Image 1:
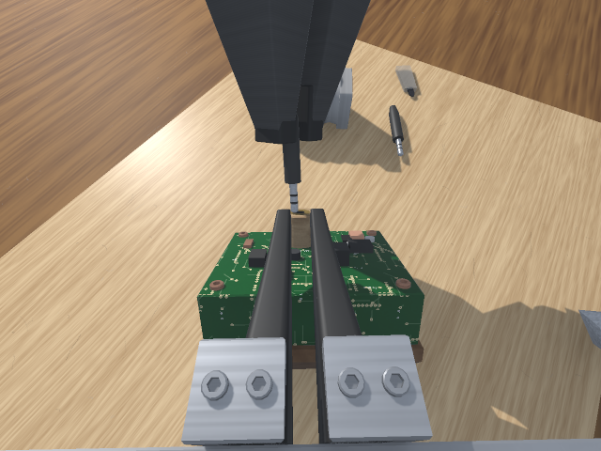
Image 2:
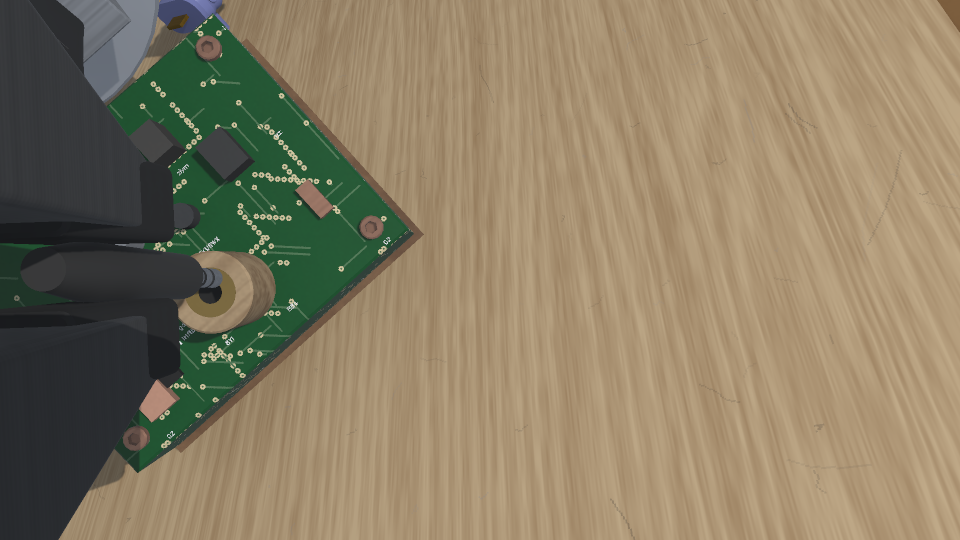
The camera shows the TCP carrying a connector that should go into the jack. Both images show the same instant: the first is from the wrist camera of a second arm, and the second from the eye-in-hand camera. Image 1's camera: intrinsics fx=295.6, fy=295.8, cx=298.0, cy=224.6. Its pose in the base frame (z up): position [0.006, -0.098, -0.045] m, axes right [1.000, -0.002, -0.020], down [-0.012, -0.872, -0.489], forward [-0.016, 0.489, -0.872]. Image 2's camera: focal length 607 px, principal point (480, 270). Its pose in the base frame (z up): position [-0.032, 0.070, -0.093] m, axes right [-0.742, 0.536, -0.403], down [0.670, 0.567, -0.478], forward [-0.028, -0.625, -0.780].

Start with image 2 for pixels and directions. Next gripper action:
Tilt the connector's rear end 3° down in the image, pivoting on its tip. Move the connector 2.5 mm down in the image and 1.2 mm away from the camera. Then guide it straight in.
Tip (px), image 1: (294, 211)
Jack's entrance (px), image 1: (300, 212)
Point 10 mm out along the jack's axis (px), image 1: (299, 191)
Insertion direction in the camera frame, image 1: [0.02, 0.94, 0.33]
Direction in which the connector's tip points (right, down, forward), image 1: [0.05, 0.93, 0.37]
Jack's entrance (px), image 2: (210, 292)
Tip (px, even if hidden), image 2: (214, 278)
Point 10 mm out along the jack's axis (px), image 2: (187, 295)
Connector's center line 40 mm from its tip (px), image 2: (83, 271)
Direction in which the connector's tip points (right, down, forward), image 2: [-0.05, 0.03, 1.00]
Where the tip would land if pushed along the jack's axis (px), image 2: (215, 278)
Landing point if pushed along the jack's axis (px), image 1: (294, 213)

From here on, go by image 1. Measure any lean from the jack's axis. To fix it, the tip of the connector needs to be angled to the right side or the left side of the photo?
It needs to be angled to the left side.
